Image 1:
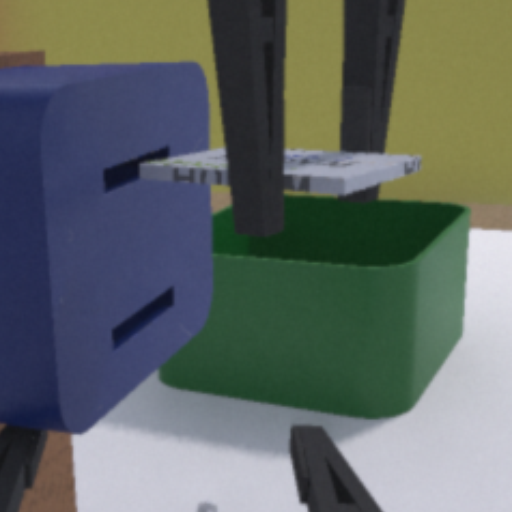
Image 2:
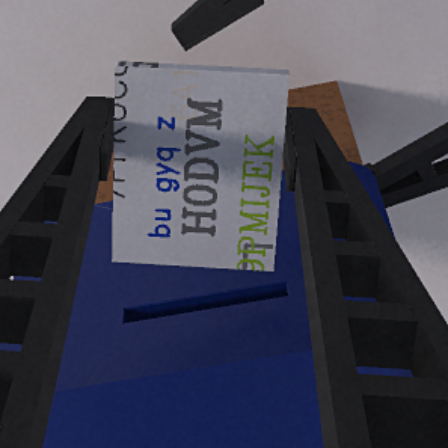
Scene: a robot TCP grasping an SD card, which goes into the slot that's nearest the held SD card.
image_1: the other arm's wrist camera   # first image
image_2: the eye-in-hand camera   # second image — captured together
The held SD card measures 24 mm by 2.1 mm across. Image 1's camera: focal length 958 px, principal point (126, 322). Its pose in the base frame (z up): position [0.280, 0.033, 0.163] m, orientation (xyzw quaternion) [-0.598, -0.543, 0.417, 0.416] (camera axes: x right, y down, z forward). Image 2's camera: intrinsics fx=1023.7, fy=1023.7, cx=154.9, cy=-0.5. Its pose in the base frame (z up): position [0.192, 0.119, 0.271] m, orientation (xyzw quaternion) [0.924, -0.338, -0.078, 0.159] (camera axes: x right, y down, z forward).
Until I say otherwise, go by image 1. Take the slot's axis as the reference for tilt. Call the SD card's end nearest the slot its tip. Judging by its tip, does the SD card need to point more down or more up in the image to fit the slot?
down
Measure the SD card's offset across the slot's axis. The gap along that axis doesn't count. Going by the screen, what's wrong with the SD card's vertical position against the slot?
It's high
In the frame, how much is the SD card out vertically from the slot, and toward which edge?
1.2 mm, toward the top edge
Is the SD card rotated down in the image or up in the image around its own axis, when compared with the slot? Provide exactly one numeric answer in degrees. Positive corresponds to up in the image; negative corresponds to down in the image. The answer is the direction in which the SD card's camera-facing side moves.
1.5
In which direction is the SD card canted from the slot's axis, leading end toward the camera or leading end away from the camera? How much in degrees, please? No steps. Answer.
away, 14.3°
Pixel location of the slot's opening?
(139, 168)
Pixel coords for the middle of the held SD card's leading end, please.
(187, 161)
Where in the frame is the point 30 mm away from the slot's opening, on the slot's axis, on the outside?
(331, 172)
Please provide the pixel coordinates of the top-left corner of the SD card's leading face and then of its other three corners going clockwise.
(138, 163), (230, 146), (230, 159), (139, 178)
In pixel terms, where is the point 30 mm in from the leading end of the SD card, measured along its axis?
(371, 173)
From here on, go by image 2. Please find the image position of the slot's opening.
(205, 301)
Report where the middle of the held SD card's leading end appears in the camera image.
(192, 263)
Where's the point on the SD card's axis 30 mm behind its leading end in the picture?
(201, 80)
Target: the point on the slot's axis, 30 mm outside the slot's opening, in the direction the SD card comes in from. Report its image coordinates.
(161, 130)
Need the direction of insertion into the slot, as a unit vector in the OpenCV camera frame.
[0.22, 0.92, 0.33]
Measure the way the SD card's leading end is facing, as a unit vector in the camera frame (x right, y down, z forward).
[-0.03, 0.94, 0.35]
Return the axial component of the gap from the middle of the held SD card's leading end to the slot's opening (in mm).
8.0 mm
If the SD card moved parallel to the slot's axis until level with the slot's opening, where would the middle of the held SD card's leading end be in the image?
(203, 306)
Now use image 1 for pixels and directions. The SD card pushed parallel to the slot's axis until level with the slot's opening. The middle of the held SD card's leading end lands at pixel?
(139, 160)
